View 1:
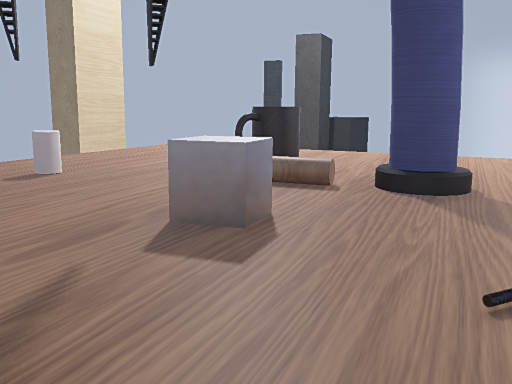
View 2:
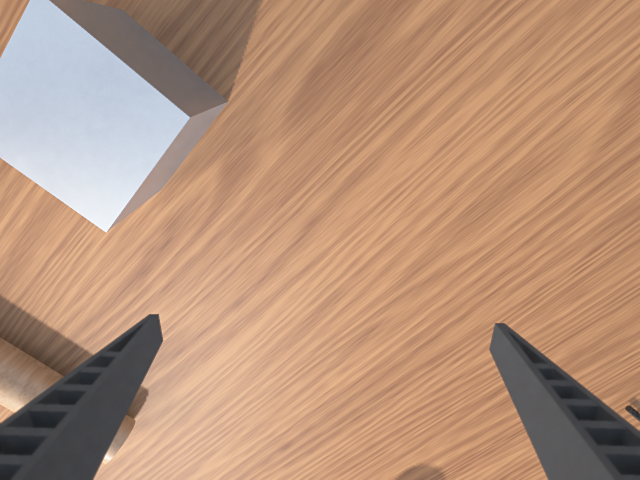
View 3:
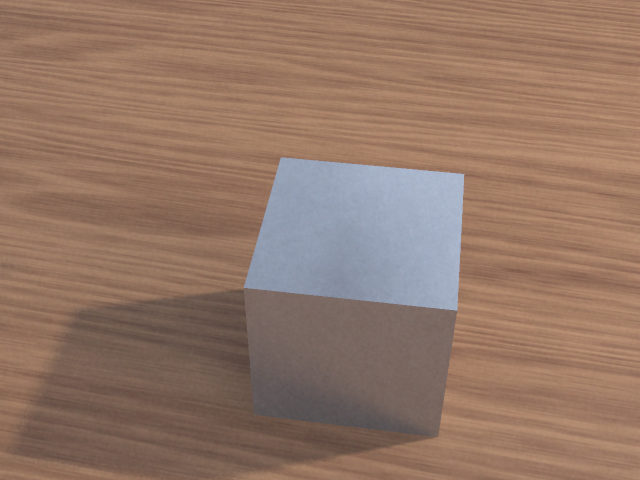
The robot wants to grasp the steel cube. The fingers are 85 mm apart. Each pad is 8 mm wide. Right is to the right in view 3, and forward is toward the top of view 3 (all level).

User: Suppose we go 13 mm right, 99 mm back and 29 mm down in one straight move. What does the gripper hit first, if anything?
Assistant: Nothing
